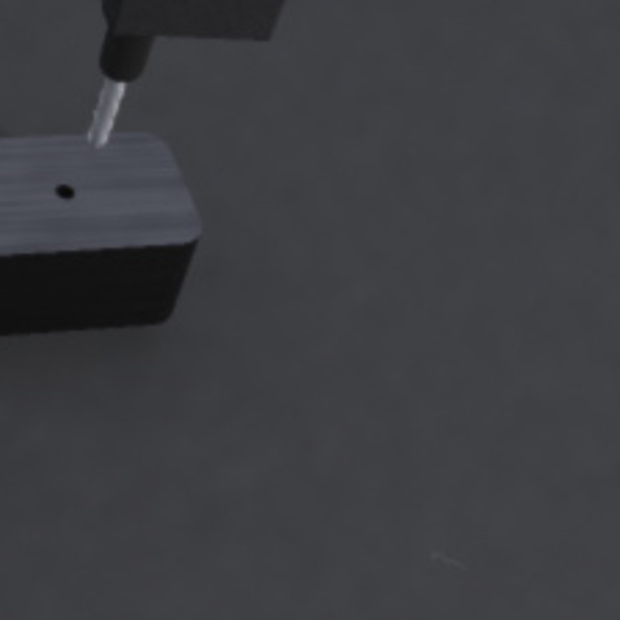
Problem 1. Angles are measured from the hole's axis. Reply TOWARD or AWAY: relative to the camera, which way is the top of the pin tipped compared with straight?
TOWARD
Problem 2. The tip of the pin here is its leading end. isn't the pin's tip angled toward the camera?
no
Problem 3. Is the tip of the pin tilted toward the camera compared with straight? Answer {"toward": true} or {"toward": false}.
{"toward": false}
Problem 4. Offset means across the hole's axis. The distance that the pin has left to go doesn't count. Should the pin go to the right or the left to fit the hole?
It should go to the left.
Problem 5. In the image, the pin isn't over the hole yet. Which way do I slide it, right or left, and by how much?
Left, 3.1 mm
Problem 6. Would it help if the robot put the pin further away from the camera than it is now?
No
